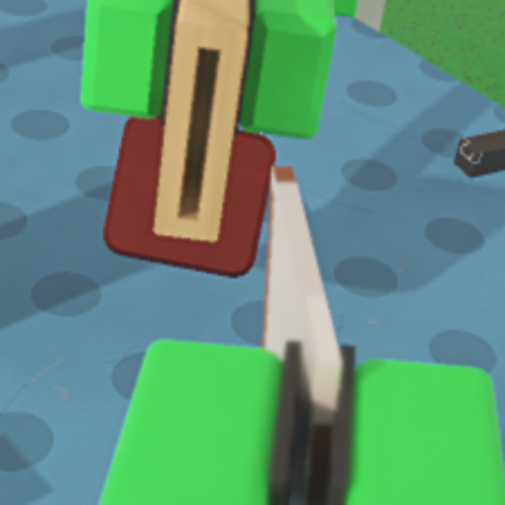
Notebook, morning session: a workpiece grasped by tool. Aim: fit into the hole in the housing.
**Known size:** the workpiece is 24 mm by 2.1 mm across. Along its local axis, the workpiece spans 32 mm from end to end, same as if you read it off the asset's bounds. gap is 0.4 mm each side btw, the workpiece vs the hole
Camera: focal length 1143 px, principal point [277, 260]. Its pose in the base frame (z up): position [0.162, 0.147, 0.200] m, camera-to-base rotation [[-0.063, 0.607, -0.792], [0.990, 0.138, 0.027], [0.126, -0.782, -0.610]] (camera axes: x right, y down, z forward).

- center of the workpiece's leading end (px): [275, 263]
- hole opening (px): [198, 137]
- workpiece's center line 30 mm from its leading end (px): [314, 460]
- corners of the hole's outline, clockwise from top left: [198, 46], [221, 49], [198, 221], [177, 218]
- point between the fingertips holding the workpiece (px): [313, 427]
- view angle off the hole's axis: 26 degrees
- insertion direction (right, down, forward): [-0.01, -0.54, 0.84]
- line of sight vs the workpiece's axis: 35 degrees
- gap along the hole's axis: 29.7 mm
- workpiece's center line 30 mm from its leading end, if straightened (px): [277, 452]
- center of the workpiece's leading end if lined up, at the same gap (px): [183, 261]
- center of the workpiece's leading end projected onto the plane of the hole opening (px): [274, 139]
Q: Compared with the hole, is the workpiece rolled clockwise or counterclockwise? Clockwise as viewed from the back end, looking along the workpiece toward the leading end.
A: counterclockwise
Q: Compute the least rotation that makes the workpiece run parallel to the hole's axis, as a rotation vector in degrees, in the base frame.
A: [1, -1, -6]
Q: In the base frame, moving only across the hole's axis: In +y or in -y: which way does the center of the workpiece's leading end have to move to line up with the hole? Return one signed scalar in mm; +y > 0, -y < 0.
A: -9.8
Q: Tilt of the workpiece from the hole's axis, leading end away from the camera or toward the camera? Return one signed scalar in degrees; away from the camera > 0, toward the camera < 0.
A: -2
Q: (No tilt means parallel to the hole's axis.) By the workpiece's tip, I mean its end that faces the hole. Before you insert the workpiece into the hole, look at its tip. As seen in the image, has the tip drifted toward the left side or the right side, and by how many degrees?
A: The left side, 6 degrees
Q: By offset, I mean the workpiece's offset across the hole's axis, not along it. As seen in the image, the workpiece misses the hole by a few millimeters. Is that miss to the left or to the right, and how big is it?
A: To the right, 9.9 mm
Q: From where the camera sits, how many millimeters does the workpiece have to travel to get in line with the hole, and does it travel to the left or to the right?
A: 9.9 mm, to the left
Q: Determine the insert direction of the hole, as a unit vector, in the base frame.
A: [-0.99, -0.06, -0.10]
